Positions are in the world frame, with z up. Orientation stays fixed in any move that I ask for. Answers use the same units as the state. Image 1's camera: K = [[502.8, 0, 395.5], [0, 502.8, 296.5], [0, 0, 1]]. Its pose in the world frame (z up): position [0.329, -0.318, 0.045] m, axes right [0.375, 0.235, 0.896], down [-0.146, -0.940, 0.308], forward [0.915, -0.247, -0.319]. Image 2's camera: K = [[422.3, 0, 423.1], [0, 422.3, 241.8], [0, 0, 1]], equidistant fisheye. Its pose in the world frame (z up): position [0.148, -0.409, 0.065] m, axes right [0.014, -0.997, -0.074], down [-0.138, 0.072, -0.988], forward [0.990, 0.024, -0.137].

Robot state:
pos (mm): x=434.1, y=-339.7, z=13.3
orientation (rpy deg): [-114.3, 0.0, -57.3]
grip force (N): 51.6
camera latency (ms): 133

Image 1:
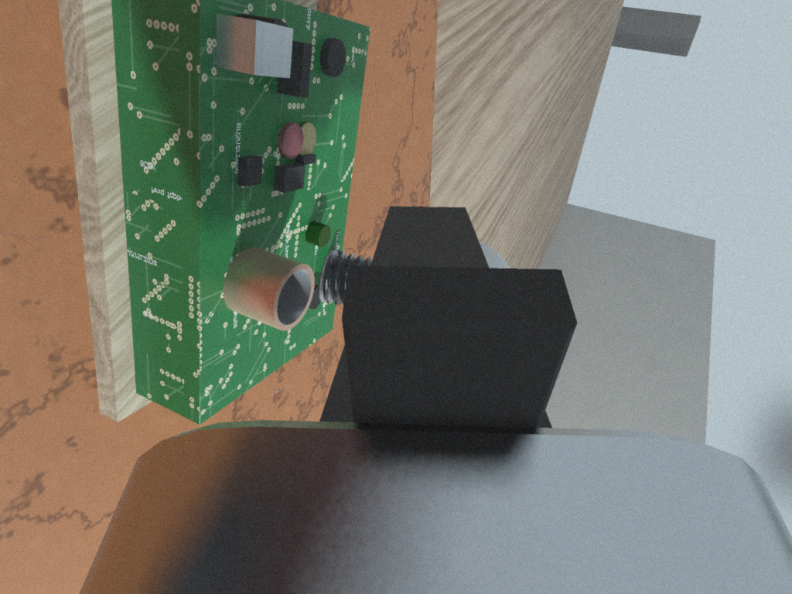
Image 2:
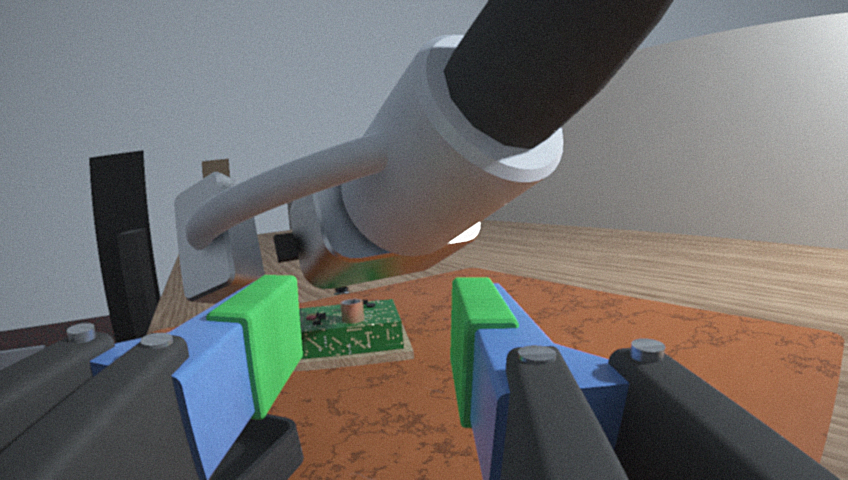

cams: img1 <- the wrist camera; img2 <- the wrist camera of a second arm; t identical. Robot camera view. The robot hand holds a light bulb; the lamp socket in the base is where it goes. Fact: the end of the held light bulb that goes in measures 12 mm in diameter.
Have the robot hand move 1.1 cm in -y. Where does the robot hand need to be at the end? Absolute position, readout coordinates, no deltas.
x=434.1, y=-350.7, z=13.3
